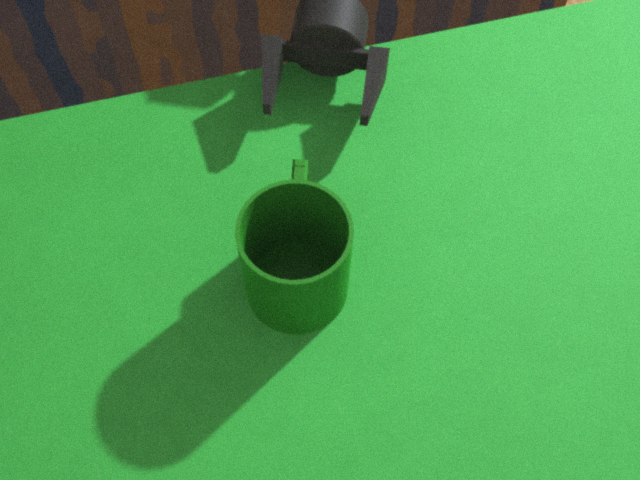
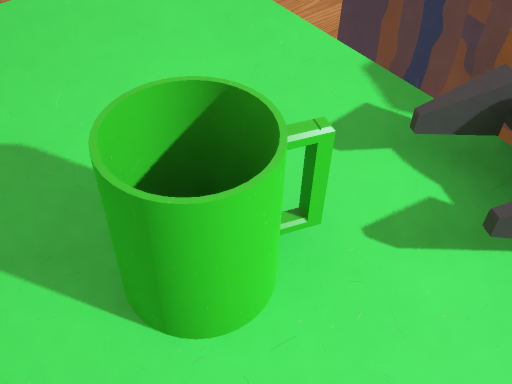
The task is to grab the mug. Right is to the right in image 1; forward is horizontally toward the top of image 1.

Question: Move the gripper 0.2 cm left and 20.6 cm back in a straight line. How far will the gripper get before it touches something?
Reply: About 12.0 cm
